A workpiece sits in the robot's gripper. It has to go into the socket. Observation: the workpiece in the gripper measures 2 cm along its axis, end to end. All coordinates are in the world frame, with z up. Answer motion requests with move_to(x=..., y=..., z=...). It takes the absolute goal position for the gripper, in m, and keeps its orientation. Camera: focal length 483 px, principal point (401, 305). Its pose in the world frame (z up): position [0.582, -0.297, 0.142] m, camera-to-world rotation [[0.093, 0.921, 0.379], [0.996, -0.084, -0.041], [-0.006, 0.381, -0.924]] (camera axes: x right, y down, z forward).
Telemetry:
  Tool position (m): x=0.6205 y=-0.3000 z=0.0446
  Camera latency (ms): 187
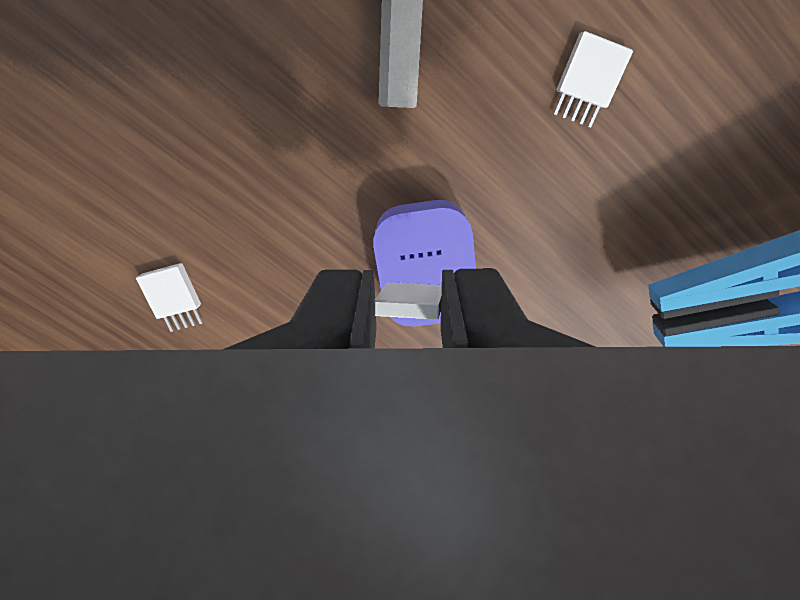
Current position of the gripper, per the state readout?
x=0.6205 y=-0.3000 z=0.0446
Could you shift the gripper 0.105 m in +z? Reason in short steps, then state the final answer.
Now at x=0.6205 y=-0.3000 z=0.0446
Move by x=0.0000 y=0.0000 z=0.1050
x: 0.6205 + 0.0000 = 0.6205
y: -0.3000 + 0.0000 = -0.3000
z: 0.0446 + 0.1050 = 0.1496
So: move_to(x=0.6205, y=-0.3000, z=0.1496)
